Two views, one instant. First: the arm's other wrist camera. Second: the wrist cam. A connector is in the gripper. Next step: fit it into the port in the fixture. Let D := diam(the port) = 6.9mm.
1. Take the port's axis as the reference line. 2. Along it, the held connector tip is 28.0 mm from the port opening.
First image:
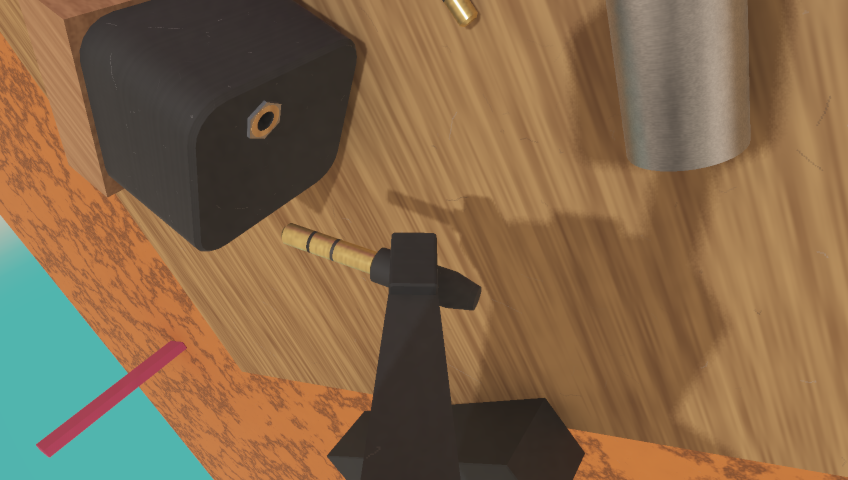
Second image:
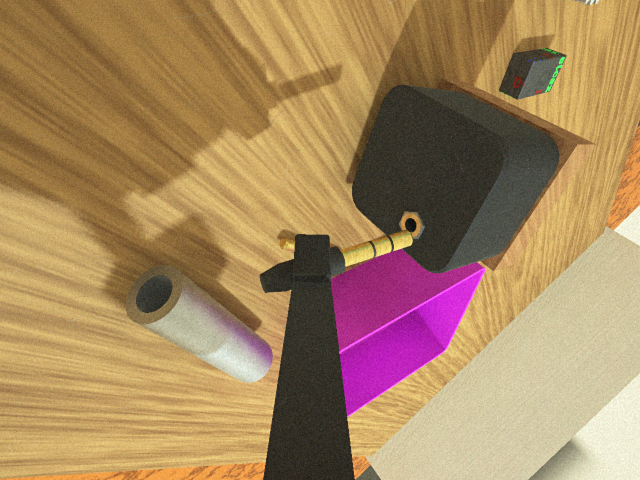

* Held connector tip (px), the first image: (285, 232)
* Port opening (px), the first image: (265, 121)
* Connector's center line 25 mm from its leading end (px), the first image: (362, 259)
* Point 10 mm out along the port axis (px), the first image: (290, 139)
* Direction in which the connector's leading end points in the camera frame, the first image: [-0.91, -0.29, 0.29]
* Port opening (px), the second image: (410, 225)
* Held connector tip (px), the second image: (409, 237)
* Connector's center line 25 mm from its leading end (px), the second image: (351, 255)
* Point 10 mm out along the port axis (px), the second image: (396, 227)
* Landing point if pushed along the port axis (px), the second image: (452, 227)
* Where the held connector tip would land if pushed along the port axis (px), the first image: (216, 177)

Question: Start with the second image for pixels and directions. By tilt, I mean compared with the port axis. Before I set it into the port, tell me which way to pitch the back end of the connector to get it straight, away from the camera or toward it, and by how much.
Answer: Toward the camera by 19°

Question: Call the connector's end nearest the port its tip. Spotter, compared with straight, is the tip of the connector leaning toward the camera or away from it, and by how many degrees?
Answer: Toward the camera, 19°

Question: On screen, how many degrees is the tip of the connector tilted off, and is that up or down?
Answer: 5°, up

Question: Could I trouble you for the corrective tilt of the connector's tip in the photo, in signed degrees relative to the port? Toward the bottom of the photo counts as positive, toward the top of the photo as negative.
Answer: +5°

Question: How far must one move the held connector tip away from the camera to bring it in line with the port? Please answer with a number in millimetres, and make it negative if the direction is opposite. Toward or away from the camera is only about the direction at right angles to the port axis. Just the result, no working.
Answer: +22

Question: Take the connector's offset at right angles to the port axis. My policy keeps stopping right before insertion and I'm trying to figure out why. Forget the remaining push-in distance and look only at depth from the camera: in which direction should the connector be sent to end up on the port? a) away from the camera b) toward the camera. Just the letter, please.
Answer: a

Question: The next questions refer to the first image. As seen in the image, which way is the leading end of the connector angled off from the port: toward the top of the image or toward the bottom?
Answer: bottom

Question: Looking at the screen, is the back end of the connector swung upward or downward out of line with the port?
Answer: upward
